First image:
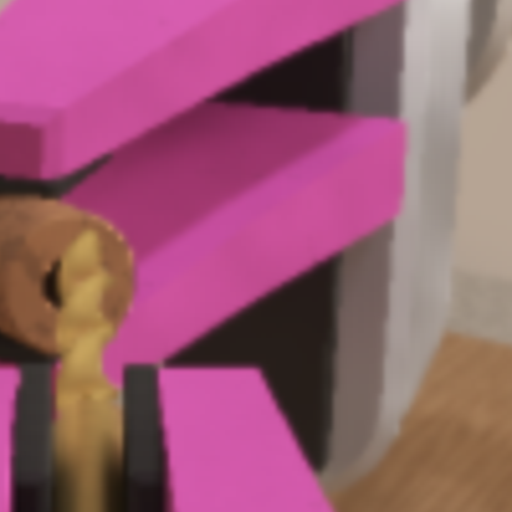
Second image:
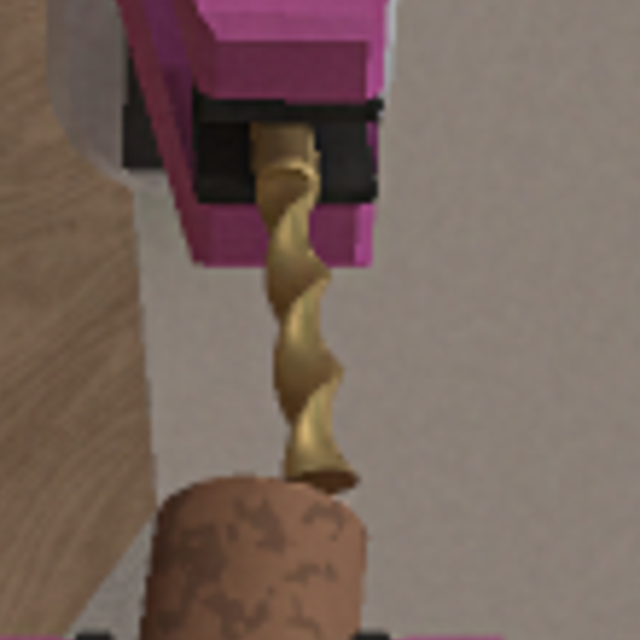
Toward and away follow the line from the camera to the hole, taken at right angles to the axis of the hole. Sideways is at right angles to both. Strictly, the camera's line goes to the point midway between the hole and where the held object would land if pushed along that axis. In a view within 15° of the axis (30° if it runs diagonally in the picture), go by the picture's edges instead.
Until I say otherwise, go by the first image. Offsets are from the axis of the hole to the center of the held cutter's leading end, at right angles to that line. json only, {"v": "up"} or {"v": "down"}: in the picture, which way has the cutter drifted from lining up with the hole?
{"v": "up"}
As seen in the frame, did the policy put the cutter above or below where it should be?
Above
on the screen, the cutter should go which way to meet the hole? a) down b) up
a
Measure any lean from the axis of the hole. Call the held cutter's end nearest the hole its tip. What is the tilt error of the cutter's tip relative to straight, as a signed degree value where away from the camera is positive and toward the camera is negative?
+17°
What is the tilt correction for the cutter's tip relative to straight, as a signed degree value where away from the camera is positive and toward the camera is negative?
-17°
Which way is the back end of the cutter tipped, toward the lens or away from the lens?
Toward the lens
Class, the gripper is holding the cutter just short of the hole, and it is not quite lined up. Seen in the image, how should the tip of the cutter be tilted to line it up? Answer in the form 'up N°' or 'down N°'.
down 18°
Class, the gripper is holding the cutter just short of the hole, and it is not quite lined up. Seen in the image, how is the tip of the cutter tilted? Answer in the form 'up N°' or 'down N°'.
up 18°
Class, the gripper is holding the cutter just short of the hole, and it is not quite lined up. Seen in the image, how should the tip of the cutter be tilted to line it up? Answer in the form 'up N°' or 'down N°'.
down 18°
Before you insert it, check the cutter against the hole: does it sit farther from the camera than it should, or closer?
Closer
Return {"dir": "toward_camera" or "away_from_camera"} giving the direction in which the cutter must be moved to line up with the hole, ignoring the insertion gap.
{"dir": "away_from_camera"}
